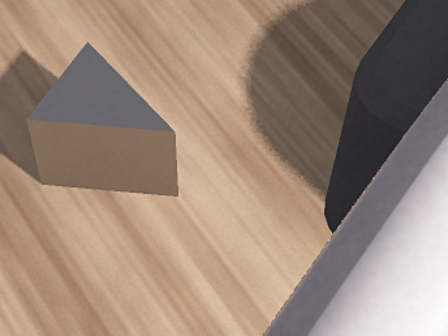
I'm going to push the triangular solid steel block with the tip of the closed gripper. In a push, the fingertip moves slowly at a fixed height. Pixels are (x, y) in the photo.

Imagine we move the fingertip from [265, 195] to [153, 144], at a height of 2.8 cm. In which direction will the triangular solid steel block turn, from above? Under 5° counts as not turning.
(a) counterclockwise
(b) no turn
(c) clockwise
b
